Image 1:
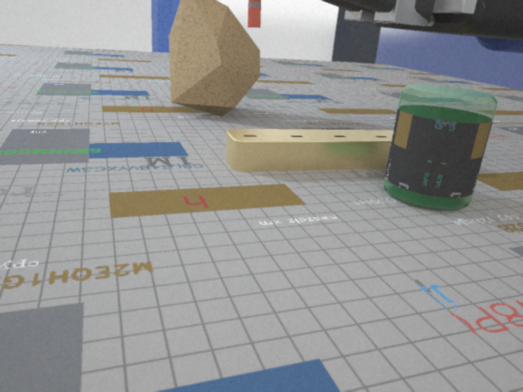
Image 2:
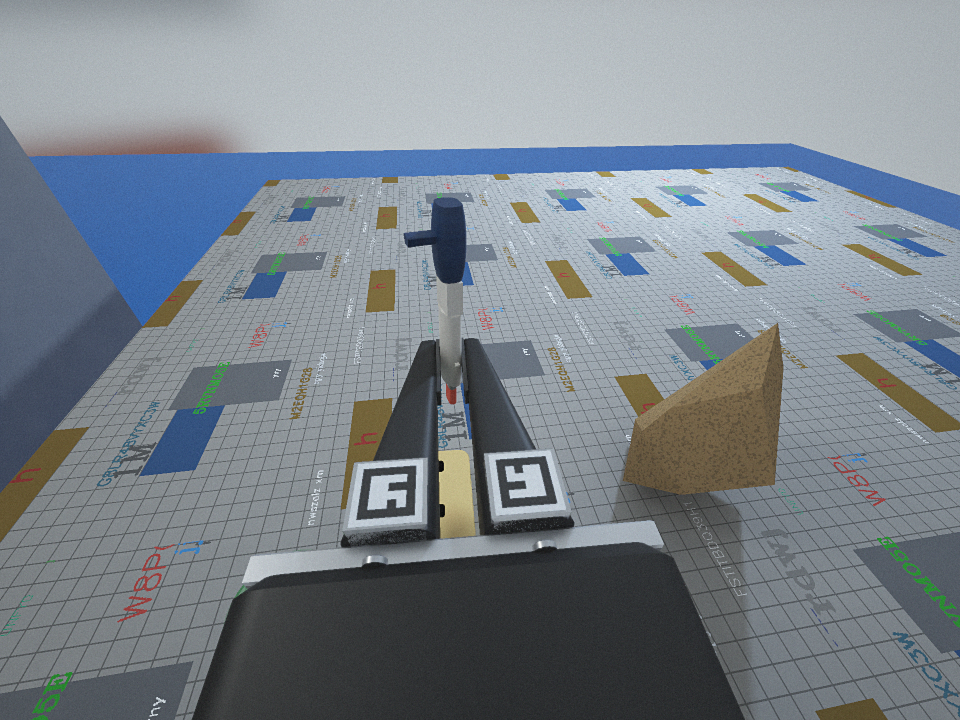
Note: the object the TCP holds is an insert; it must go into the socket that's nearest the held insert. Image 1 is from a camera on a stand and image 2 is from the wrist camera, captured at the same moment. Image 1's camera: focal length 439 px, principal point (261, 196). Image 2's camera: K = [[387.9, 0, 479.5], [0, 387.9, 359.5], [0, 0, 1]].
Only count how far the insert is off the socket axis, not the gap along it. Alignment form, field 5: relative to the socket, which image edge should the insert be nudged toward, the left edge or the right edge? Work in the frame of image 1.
Right edge
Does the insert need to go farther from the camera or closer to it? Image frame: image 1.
Closer to the camera, by 6.5 mm.
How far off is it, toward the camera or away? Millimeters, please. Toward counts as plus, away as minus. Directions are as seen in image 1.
-6.5 mm
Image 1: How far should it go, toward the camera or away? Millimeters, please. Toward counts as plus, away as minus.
+6.5 mm
